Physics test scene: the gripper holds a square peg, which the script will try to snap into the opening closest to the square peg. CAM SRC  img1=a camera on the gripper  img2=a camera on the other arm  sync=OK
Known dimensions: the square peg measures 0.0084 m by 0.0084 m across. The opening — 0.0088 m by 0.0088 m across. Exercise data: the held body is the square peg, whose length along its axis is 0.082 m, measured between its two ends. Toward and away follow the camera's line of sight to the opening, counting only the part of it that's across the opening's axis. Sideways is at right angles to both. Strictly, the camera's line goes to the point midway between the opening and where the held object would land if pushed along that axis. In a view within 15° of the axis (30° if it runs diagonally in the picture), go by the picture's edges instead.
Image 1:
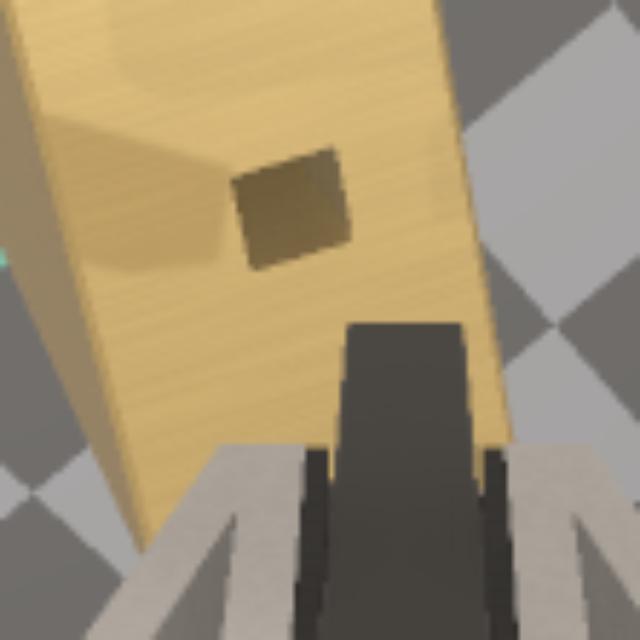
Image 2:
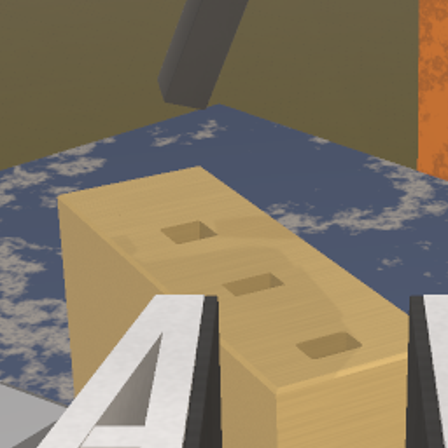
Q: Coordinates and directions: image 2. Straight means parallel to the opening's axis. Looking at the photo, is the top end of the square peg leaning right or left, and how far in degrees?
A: Right, 21.0°
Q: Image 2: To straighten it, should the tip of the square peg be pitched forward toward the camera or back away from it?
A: The tip should be pitched forward toward the camera.
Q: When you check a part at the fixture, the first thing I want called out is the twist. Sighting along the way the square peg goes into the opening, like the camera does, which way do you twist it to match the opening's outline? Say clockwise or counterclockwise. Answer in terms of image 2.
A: counterclockwise
